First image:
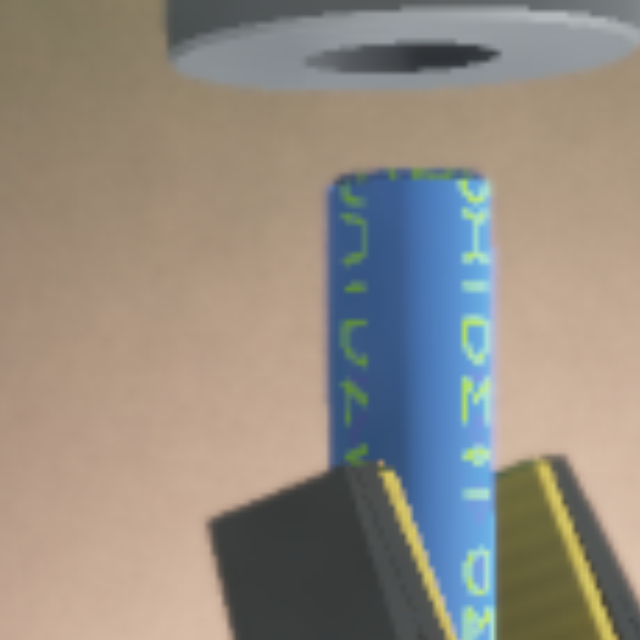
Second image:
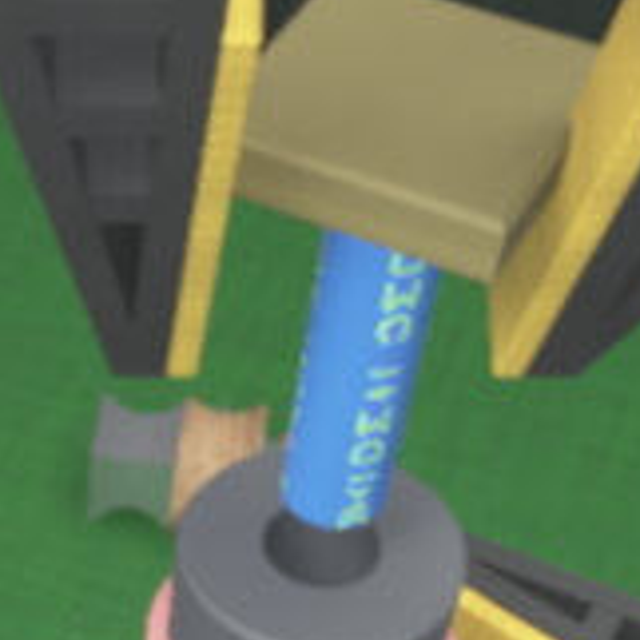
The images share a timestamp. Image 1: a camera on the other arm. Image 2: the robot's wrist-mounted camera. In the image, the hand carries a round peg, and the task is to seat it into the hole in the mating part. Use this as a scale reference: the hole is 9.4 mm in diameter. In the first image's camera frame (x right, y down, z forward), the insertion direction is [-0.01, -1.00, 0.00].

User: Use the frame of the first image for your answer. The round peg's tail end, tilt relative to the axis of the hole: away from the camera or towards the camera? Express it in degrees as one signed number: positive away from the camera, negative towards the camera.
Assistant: 0

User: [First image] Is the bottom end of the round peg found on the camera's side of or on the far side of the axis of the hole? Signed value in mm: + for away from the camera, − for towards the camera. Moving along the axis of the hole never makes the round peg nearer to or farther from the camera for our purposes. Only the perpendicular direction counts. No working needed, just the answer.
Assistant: -0.1

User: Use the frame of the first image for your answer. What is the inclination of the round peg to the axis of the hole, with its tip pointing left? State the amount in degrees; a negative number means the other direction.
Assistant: 0
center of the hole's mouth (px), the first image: (400, 58)
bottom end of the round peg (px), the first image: (406, 175)
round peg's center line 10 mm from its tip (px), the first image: (409, 383)
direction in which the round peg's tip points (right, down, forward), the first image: [-0.01, -1.00, 0.00]
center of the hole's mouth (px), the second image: (321, 543)
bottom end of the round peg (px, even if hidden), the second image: (333, 495)
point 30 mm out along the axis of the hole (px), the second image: (389, 220)
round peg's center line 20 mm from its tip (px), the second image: (376, 279)
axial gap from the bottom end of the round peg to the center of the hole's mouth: 5.6 mm
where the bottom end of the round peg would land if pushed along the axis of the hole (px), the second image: (322, 546)
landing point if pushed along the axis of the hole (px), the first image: (405, 57)

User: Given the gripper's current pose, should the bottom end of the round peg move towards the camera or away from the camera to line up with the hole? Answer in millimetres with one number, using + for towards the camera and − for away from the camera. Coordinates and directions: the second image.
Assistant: -0.3
